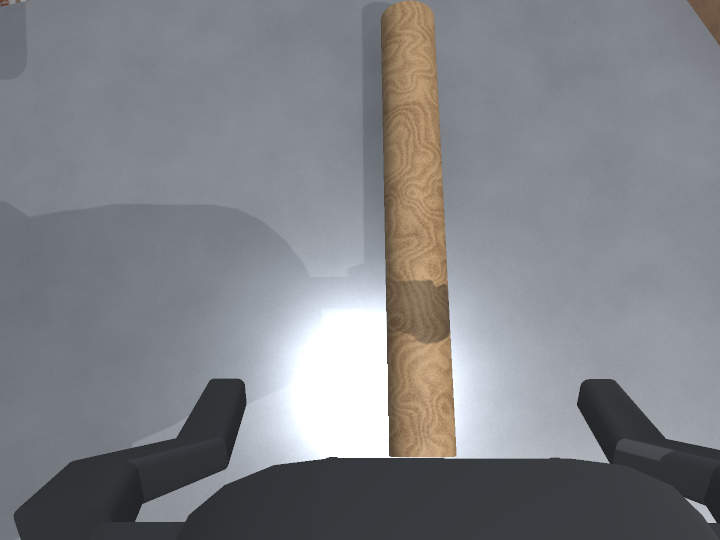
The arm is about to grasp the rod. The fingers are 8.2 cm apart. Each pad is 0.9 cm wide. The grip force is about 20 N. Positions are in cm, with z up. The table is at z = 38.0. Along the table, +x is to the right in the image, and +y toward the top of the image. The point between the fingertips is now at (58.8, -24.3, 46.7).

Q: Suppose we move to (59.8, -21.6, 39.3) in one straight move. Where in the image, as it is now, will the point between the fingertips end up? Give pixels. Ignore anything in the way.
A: (417, 337)

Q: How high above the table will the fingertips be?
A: 1.3 cm

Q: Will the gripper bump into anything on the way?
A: No.

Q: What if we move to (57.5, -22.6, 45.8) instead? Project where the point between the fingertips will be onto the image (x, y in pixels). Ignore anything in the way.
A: (358, 333)

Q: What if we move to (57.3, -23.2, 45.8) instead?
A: (349, 353)

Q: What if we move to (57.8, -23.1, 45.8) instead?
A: (371, 352)

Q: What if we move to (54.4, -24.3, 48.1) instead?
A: (218, 389)

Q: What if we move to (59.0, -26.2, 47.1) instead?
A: (424, 477)

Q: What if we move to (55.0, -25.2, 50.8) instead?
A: (213, 432)
